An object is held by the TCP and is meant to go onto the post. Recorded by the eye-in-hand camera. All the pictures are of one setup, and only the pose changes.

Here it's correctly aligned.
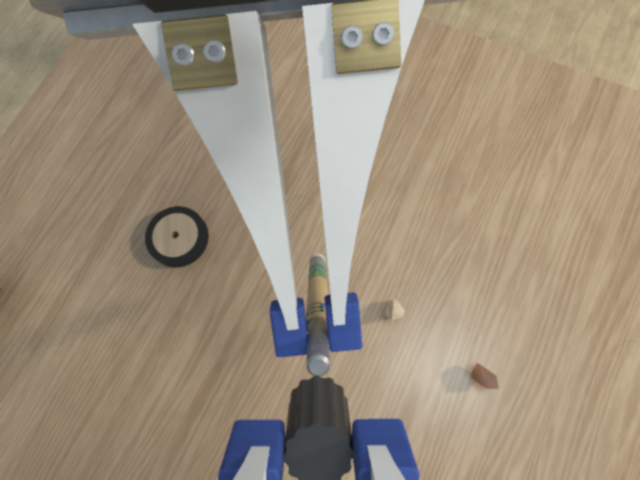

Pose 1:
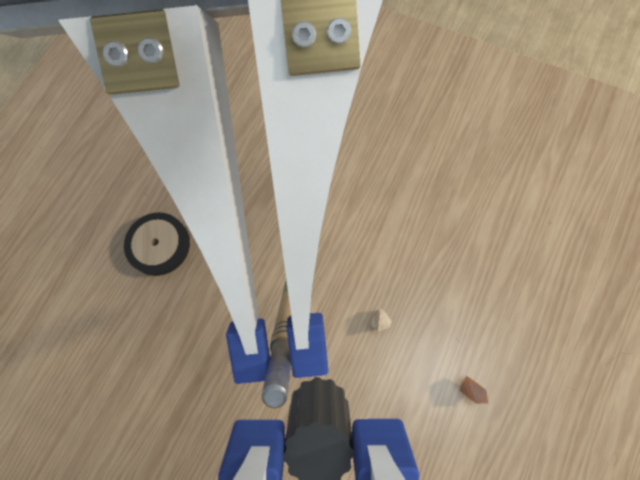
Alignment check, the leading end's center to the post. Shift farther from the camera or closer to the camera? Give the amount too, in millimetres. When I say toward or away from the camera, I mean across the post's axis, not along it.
2.9 mm farther
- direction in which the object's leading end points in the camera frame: [0.01, -0.14, 0.99]

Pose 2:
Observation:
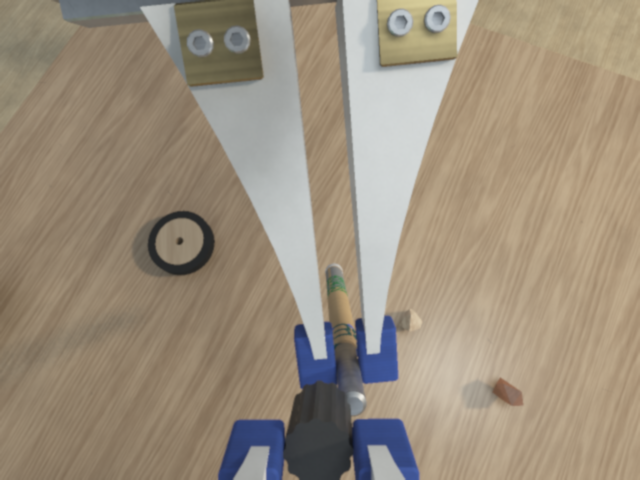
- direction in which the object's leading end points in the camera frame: [0.04, -0.07, 1.00]

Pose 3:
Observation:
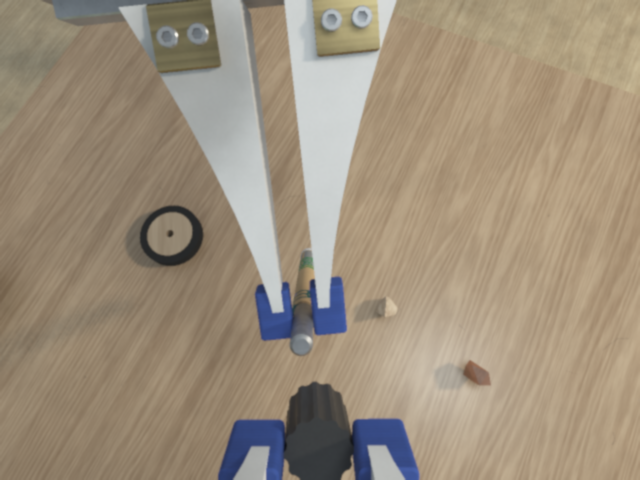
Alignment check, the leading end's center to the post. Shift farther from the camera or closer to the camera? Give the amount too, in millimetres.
7.5 mm closer
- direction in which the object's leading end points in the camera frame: [-0.03, -0.05, 1.00]

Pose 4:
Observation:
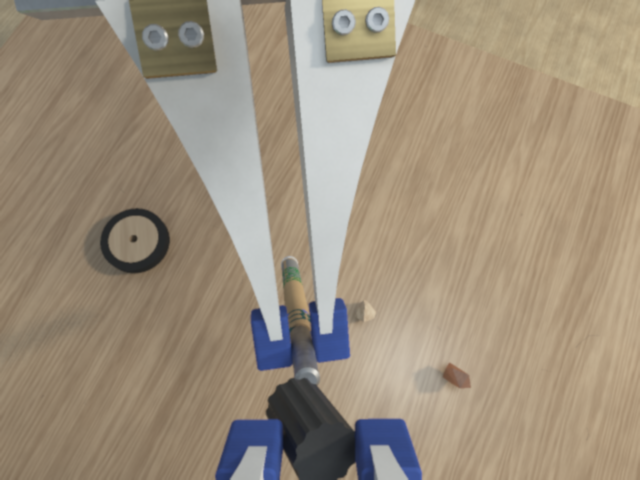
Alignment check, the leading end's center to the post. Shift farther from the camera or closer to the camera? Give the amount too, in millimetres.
0.7 mm closer
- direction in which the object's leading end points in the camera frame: [-0.37, -0.16, 0.92]

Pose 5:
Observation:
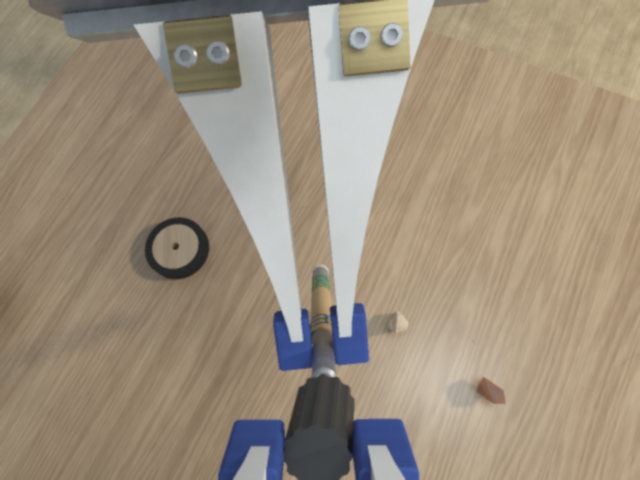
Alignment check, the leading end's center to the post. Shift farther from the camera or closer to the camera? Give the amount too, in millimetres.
1.2 mm farther
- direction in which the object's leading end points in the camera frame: [0.09, -0.21, 0.97]

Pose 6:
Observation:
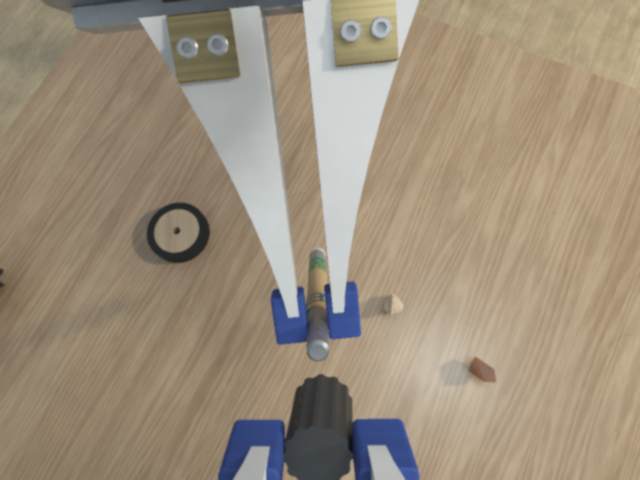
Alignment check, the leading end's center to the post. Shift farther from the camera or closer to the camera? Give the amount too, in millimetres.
2.1 mm closer
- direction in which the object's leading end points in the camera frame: [0.06, -0.21, 0.98]

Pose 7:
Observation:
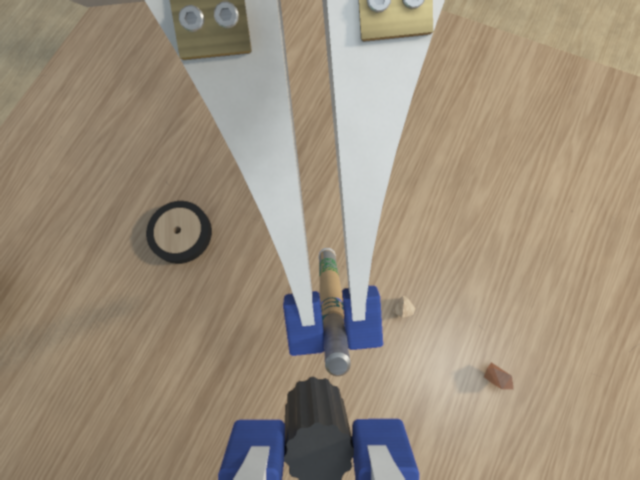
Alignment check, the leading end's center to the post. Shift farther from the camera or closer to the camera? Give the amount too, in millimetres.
5.8 mm closer
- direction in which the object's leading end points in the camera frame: [-0.06, -0.15, 0.99]
